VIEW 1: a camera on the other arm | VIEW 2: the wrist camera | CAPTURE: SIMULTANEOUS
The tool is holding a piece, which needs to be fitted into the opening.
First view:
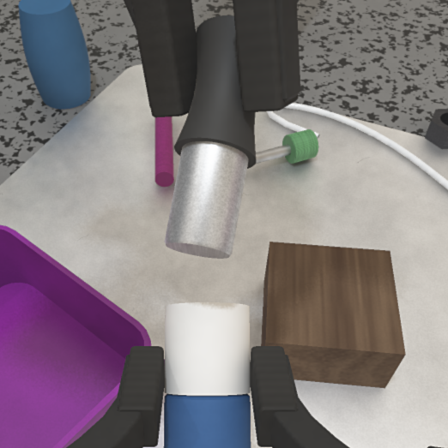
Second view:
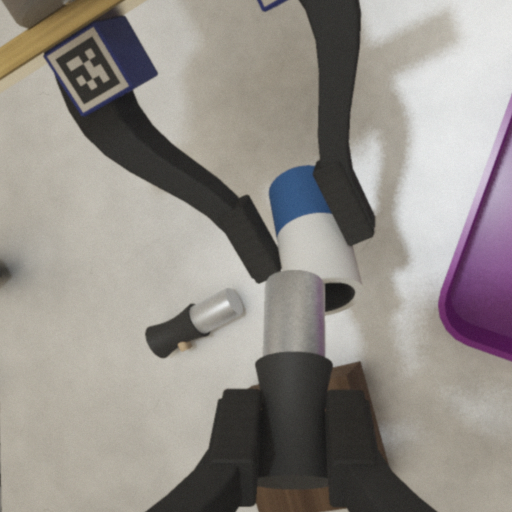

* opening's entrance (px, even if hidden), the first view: (207, 306)
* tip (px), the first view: (197, 250)
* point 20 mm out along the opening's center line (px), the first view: (207, 233)
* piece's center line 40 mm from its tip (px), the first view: (229, 74)
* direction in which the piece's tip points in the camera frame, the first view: [-0.18, 0.98, -0.09]
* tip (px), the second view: (294, 283)
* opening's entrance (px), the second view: (326, 298)
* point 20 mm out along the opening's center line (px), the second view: (339, 359)
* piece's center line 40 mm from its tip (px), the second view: (293, 446)
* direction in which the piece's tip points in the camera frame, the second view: [0.00, -0.91, 0.41]
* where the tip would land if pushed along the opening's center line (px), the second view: (288, 252)
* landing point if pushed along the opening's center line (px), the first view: (197, 293)

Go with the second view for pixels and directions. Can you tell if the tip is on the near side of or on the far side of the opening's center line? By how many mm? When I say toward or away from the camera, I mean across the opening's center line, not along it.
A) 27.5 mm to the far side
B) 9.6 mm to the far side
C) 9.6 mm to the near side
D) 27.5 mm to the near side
D

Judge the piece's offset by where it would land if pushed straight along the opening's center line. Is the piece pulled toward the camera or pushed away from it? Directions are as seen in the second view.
pulled

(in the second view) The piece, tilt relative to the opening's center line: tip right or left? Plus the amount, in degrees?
right, 10°

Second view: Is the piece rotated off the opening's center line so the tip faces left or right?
right

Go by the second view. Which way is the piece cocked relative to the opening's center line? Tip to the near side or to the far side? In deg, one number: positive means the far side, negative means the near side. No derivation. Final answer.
-2

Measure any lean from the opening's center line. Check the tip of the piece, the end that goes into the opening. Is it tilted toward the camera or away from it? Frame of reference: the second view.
Toward the camera

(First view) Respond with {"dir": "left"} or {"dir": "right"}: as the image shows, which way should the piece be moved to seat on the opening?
{"dir": "right"}
